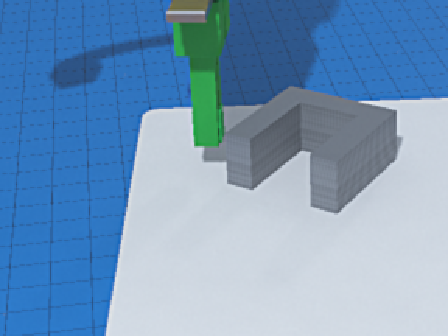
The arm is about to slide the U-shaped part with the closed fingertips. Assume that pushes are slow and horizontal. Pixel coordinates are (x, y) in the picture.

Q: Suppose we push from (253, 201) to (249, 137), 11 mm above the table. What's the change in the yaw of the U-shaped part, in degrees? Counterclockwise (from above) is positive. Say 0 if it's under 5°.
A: -45
